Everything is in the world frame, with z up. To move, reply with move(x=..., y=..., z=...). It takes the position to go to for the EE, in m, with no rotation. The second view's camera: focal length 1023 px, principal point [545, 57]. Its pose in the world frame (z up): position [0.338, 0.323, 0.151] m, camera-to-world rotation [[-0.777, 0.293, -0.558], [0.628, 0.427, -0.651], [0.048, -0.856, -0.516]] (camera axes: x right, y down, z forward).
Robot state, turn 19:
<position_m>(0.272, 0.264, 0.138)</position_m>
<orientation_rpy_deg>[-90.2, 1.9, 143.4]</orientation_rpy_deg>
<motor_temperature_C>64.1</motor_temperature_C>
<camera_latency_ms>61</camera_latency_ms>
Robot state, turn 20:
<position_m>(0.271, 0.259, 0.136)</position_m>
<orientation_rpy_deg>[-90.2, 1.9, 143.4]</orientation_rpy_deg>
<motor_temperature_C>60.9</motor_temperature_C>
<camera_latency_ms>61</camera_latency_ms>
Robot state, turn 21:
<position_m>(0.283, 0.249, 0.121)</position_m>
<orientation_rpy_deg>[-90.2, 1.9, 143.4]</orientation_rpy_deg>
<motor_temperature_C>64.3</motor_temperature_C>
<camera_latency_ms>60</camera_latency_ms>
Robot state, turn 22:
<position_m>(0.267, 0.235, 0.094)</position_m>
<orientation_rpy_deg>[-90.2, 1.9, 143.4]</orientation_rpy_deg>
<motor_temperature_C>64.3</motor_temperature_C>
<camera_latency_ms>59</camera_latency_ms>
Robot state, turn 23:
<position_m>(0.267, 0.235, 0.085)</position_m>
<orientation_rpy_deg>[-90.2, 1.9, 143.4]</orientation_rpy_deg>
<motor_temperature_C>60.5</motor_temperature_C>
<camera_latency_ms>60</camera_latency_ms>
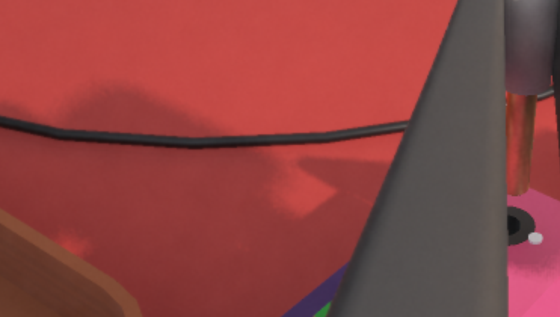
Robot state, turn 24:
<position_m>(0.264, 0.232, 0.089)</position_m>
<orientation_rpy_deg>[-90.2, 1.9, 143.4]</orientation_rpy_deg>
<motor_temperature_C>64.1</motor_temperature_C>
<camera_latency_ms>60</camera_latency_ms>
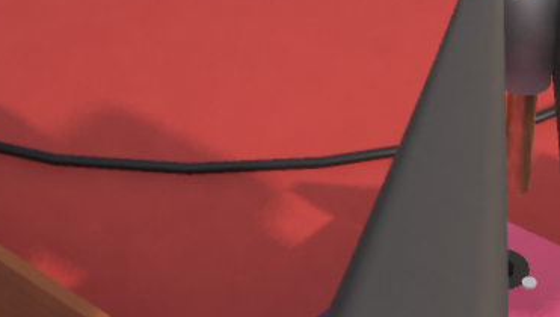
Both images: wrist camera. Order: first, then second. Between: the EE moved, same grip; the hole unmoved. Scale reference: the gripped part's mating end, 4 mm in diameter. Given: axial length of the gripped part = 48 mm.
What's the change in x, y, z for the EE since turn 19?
(-0.008, -0.032, -0.049)
